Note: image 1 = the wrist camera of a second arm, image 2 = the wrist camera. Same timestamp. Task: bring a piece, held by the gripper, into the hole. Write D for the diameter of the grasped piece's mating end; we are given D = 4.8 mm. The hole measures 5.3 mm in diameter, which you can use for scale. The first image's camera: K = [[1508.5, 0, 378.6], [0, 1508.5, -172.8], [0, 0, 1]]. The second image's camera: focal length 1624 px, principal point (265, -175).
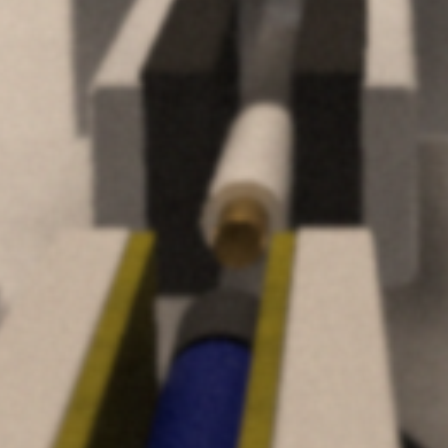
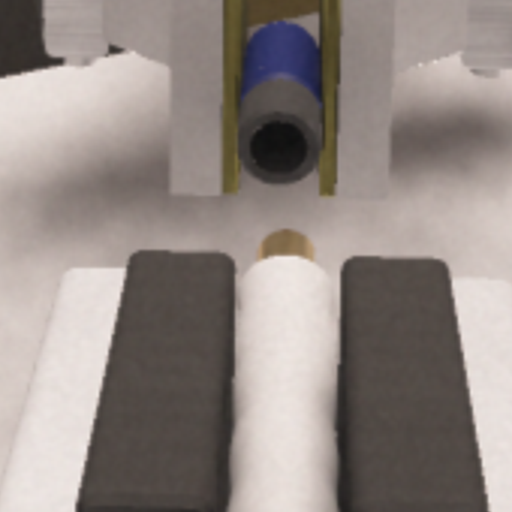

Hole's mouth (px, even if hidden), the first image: (229, 334)
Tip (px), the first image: (238, 243)
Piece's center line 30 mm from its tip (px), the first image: (262, 147)
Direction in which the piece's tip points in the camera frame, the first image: [0.01, 0.07, -1.00]
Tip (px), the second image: (286, 252)
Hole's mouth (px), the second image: (278, 148)
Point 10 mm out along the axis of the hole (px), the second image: (276, 197)
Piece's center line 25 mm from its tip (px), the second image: (283, 468)
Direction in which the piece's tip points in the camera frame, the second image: [0.02, -0.34, 0.94]
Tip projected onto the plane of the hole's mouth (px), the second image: (288, 159)
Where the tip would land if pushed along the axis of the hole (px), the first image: (217, 348)
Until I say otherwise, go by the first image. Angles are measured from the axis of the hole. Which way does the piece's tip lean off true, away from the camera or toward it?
Toward
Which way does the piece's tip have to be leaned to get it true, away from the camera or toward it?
Away
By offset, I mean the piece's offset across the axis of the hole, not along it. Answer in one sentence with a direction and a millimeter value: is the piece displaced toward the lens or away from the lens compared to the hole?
It is displaced 1 mm away from the lens.
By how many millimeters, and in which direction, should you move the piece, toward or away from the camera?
1 mm toward the camera
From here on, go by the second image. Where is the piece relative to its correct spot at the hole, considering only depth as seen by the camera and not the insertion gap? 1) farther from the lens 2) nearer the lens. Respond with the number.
1
